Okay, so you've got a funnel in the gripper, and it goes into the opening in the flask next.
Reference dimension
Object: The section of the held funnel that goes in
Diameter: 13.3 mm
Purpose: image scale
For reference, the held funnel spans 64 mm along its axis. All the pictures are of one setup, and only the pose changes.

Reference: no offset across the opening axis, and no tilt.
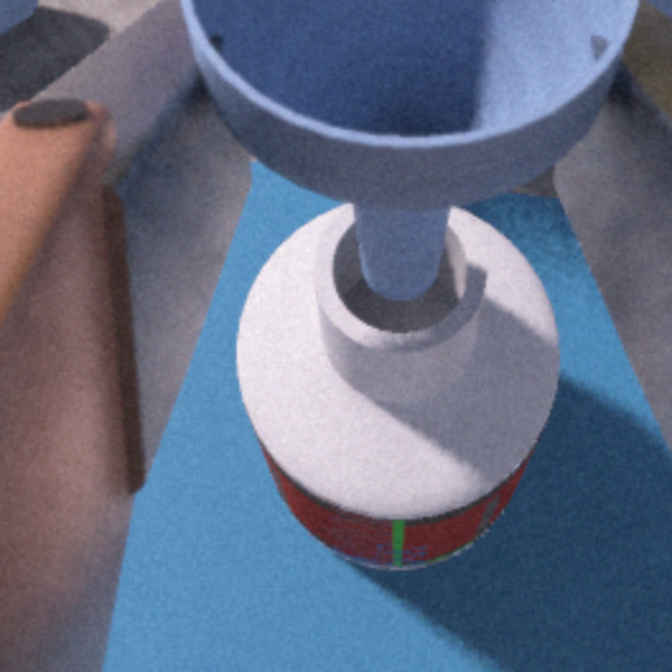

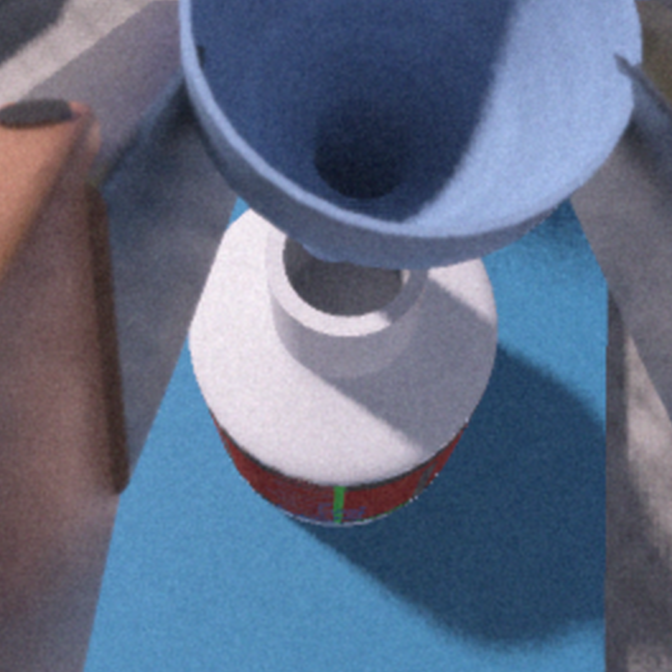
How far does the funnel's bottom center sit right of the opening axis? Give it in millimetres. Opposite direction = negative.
-2

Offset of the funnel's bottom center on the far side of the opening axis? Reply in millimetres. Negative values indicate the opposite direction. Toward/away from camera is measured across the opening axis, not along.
2

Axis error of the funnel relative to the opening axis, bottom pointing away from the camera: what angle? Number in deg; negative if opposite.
6.8

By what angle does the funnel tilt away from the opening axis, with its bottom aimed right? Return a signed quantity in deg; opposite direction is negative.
-6.4
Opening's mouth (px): (347,253)

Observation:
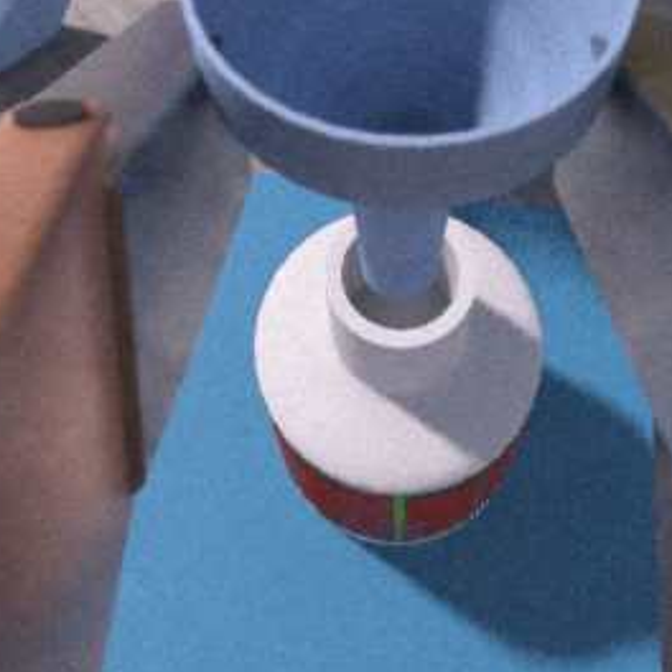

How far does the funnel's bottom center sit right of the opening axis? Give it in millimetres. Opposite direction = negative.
0

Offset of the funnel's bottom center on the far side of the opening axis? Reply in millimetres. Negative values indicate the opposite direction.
-7

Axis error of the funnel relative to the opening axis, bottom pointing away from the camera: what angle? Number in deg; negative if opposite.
-0.1

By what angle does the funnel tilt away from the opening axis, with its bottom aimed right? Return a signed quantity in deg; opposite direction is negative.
0.0
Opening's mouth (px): (400,272)

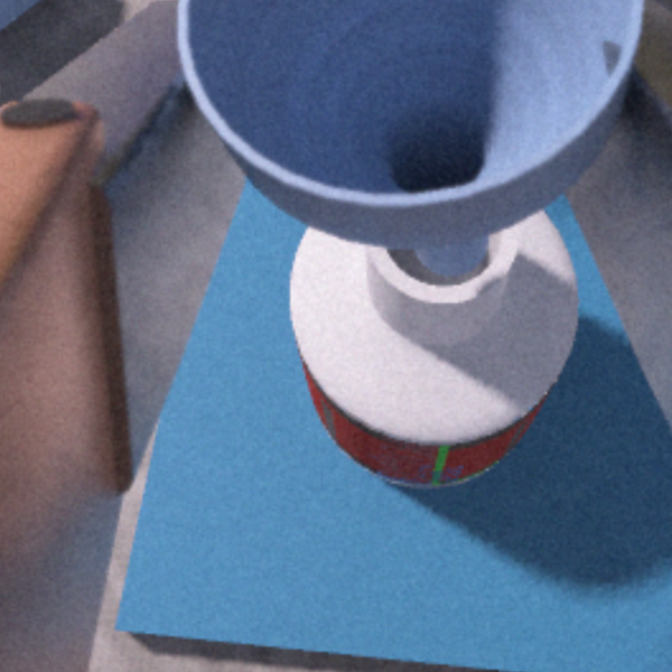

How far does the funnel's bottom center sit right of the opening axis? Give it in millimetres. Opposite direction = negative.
2

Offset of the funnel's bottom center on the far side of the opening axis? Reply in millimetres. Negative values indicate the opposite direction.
-7

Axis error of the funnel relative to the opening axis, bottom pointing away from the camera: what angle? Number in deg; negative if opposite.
3.7

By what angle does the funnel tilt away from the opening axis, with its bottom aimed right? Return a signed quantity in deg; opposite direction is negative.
6.6
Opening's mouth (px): (441,227)

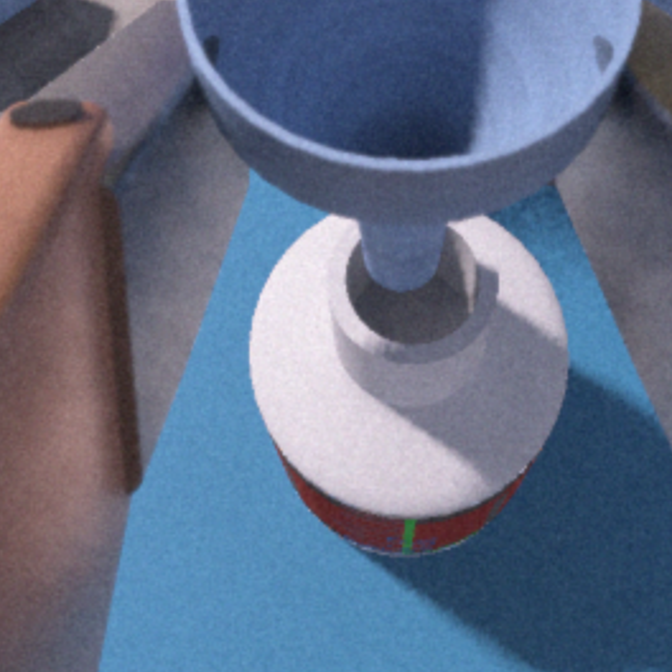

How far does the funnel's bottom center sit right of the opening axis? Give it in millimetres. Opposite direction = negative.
-2

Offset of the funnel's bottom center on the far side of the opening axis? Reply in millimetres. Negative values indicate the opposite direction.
2

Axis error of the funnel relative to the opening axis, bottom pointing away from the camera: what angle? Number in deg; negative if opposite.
0.0

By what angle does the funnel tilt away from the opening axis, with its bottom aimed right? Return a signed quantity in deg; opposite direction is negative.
0.3
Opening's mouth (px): (412,277)

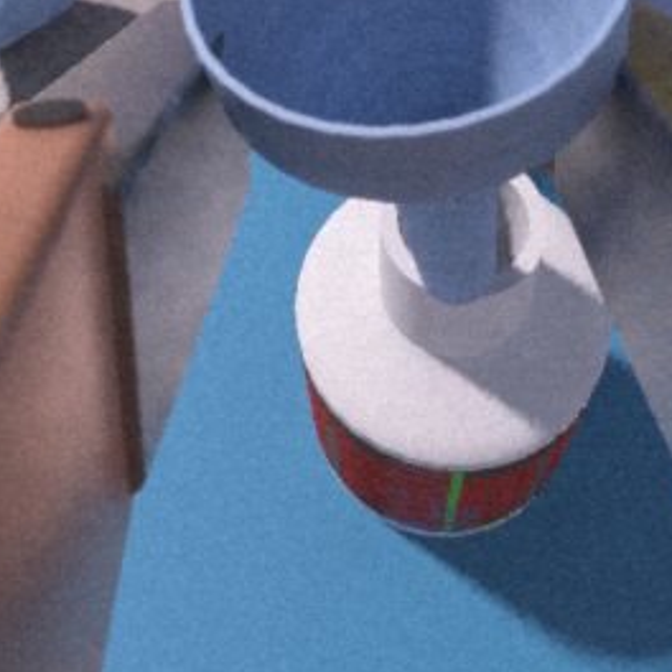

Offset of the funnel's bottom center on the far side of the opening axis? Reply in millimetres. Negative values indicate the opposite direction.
-8

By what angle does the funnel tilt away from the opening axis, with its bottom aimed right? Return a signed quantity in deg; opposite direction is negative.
7.6
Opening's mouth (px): (463,218)

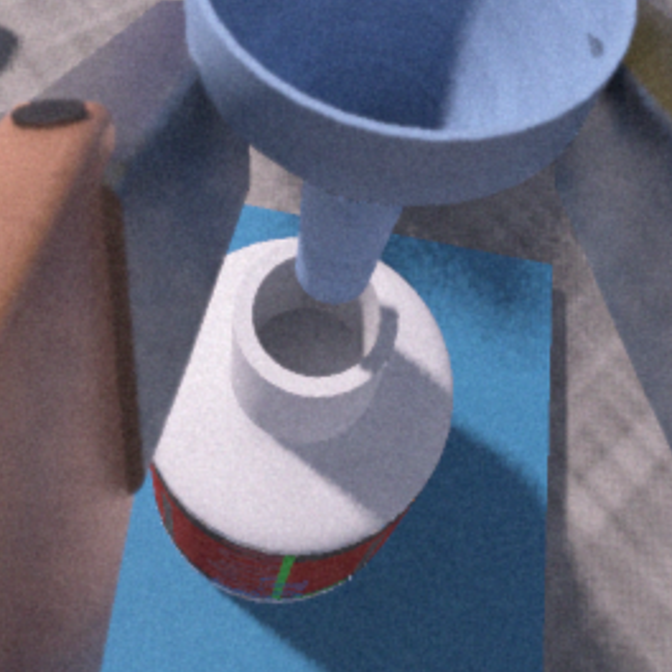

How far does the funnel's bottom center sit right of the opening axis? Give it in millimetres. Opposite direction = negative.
1

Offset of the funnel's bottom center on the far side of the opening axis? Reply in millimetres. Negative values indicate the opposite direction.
2

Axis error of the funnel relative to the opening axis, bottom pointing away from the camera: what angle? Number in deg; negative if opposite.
0.0

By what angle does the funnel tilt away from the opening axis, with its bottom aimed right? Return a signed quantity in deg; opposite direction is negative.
-0.2
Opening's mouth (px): (317,312)

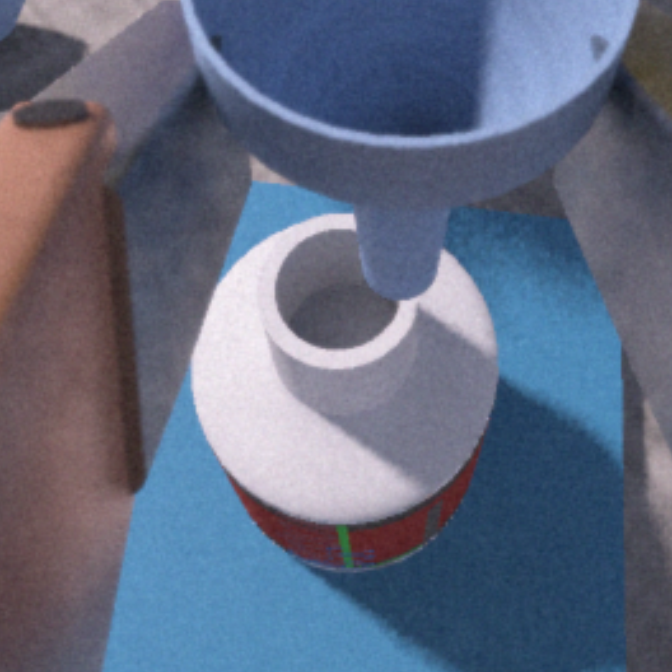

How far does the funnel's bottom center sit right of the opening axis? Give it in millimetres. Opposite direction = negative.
9

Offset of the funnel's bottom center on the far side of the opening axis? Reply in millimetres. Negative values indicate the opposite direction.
-1

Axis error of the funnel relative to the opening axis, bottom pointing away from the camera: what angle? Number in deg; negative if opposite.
0.0

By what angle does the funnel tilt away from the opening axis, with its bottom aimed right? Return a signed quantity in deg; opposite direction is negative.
0.0
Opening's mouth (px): (338,286)
